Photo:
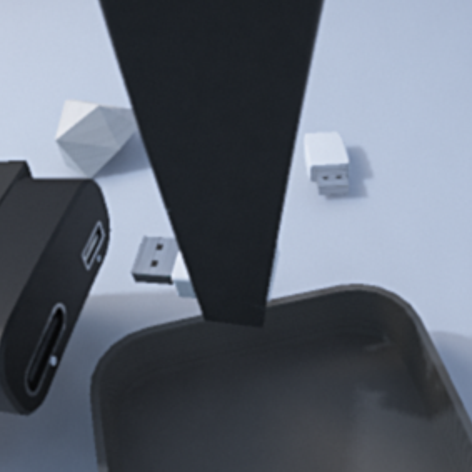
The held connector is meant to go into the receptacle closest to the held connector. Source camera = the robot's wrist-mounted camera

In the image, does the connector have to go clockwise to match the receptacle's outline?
Yes.
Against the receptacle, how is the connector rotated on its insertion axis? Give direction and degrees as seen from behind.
Anticlockwise 9.3°
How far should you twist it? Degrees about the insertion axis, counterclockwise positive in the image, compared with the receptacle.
-9.3
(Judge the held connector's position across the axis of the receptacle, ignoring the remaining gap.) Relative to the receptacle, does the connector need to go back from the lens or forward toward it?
Back from the lens, 4 mm.
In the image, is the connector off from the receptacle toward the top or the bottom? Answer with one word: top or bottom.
bottom
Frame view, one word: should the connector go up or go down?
up
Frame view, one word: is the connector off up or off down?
down
